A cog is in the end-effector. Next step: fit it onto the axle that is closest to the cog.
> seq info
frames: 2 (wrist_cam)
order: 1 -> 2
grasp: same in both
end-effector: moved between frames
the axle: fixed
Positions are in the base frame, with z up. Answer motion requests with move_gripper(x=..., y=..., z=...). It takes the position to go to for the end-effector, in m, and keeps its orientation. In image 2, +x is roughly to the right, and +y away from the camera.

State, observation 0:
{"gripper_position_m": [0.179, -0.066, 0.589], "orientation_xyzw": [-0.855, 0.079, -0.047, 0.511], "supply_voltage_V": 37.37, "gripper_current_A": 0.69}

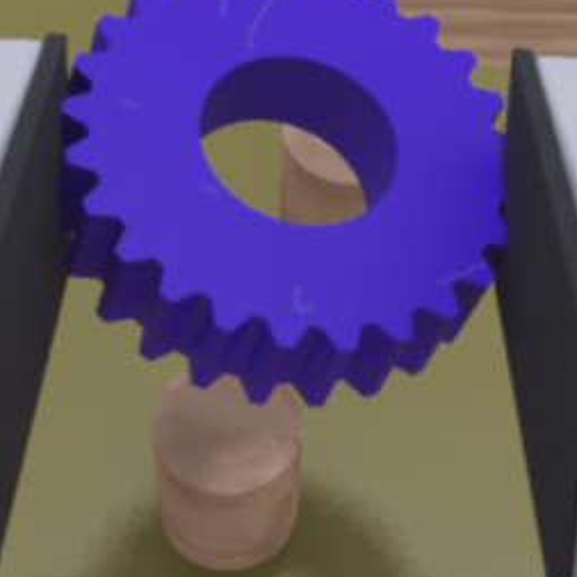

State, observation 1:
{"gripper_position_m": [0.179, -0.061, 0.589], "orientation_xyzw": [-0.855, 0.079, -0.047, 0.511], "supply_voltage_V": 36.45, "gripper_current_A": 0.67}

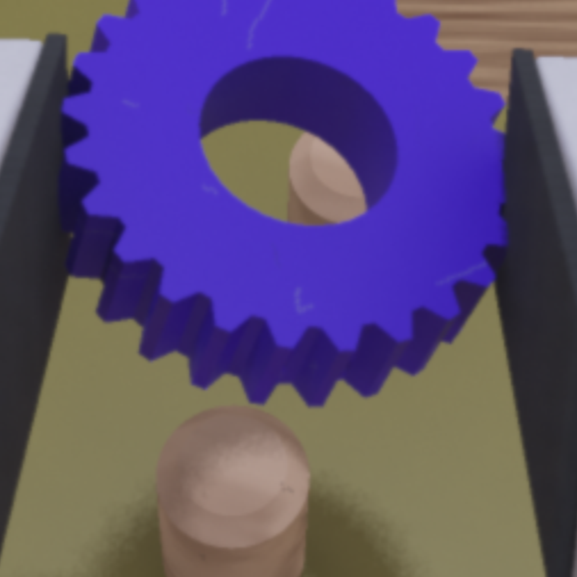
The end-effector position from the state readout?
[0.179, -0.061, 0.589]
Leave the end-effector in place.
move_gripper(x=0.179, y=-0.061, z=0.589)
